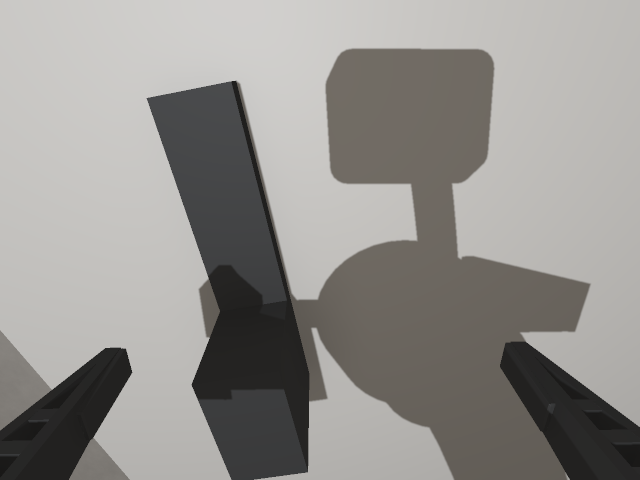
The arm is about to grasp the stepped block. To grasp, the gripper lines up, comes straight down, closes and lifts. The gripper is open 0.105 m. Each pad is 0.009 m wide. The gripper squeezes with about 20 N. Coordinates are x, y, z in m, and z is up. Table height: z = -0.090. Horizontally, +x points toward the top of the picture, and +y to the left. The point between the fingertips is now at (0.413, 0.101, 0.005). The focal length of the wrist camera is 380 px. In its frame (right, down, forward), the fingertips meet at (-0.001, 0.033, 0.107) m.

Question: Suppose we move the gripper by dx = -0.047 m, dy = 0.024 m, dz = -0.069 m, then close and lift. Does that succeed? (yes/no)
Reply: yes

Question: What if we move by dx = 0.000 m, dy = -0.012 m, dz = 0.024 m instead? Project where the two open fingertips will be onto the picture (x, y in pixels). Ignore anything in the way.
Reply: (135, 434) and (602, 426)

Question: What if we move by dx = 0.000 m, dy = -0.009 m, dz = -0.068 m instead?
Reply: (217, 253) and (452, 250)

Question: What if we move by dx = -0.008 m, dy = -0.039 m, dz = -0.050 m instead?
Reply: (281, 289) and (535, 285)

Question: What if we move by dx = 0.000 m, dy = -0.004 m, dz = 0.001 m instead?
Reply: (143, 363) and (519, 357)

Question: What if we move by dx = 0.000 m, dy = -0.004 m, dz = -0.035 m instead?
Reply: (183, 293) and (470, 289)
